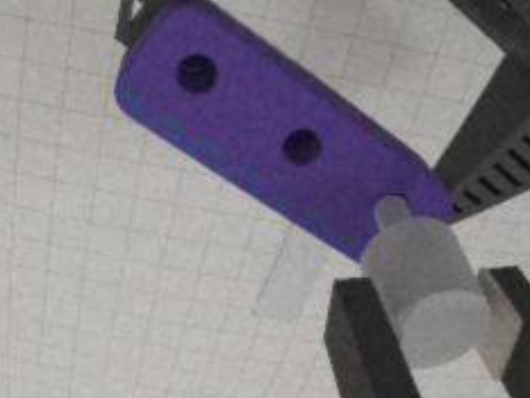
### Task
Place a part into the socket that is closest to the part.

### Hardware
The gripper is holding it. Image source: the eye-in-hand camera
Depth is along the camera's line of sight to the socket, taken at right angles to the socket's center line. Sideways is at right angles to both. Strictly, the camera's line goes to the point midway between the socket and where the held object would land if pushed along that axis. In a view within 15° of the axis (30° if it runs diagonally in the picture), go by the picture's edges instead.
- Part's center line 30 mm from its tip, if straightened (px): (433, 284)
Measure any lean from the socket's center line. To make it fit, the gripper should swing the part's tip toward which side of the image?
Left
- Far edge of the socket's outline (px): (399, 222)
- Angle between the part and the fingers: 7 degrees
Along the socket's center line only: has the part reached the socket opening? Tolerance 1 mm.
Yes
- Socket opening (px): (392, 209)
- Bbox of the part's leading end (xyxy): [374, 194, 405, 221]
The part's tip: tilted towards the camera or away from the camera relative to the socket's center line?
Towards
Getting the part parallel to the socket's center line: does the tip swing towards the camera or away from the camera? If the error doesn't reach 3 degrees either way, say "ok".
Away
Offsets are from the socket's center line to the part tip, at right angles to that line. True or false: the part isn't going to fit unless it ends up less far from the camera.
False
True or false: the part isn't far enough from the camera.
True
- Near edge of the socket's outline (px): (384, 196)
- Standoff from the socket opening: 0.8 mm
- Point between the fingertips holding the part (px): (422, 300)
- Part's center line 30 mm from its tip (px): (424, 297)
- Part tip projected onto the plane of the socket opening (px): (388, 206)
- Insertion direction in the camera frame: [0.01, -0.32, 0.95]
